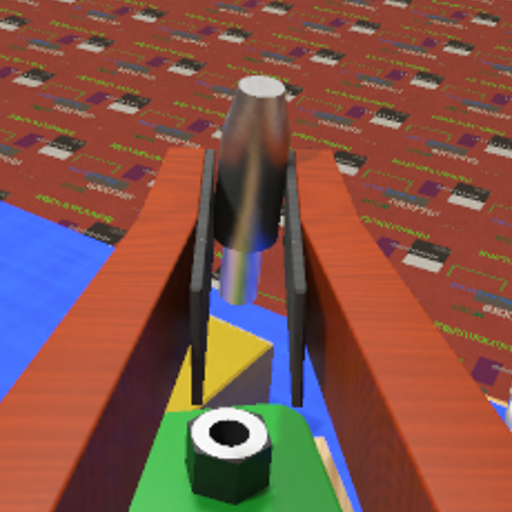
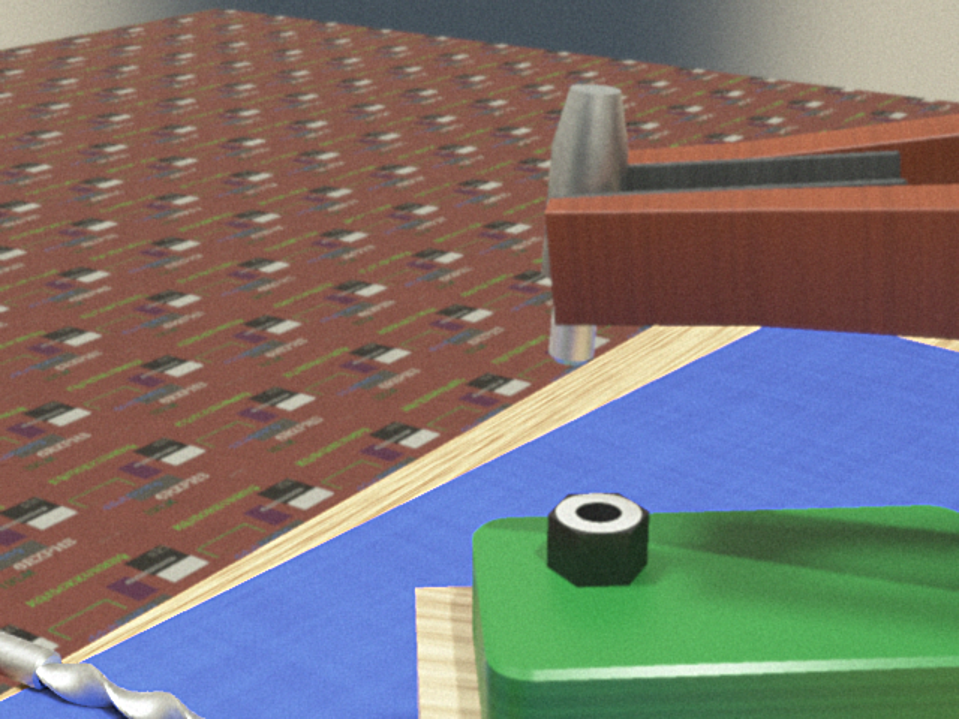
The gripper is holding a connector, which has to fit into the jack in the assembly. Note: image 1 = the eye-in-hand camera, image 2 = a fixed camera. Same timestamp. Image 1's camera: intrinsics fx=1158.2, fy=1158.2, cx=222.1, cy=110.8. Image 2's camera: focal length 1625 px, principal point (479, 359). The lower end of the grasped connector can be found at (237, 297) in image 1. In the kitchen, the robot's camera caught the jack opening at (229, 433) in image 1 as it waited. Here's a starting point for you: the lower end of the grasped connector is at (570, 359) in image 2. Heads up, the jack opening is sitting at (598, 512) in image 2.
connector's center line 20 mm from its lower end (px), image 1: (251, 176)
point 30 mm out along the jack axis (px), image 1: (241, 255)
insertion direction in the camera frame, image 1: [-0.05, 0.91, 0.42]
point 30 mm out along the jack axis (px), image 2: (604, 289)
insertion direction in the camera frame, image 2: [0.00, 0.93, 0.36]
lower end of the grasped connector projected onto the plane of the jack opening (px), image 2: (567, 510)
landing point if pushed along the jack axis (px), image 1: (229, 415)

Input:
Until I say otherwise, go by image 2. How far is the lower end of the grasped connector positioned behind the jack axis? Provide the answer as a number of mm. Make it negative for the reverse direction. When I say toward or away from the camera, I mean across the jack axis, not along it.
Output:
+0.3

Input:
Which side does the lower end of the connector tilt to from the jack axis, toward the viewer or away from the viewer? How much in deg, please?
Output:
2 degrees toward

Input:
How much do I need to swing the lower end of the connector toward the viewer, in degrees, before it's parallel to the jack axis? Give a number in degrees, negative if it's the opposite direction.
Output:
-2

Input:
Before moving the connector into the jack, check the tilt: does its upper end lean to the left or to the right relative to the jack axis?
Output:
right

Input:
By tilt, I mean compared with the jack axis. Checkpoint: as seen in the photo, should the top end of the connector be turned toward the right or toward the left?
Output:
left

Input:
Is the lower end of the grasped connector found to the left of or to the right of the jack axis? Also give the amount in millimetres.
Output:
3.9 mm left

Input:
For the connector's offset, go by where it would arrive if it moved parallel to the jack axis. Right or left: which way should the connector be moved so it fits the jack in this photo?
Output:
right

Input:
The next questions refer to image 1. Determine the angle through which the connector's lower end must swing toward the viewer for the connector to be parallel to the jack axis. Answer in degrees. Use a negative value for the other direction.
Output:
+4

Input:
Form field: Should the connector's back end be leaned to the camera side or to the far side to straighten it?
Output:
The back end should be leaned 4° to the far side.
